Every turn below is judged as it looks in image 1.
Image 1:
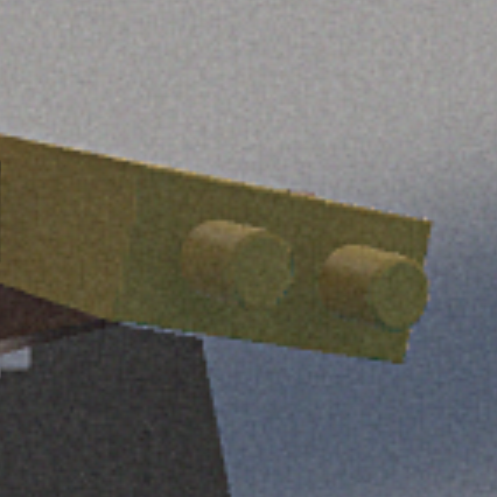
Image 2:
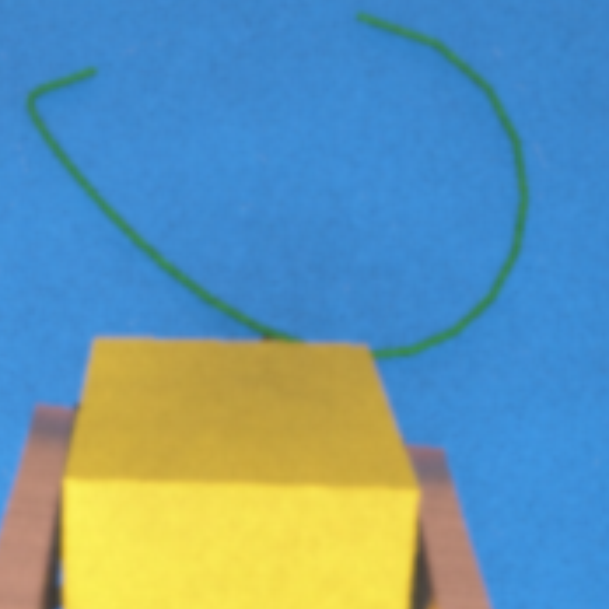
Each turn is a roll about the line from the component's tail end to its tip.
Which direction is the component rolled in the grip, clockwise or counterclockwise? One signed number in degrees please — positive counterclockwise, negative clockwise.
-5

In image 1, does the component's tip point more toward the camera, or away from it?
toward
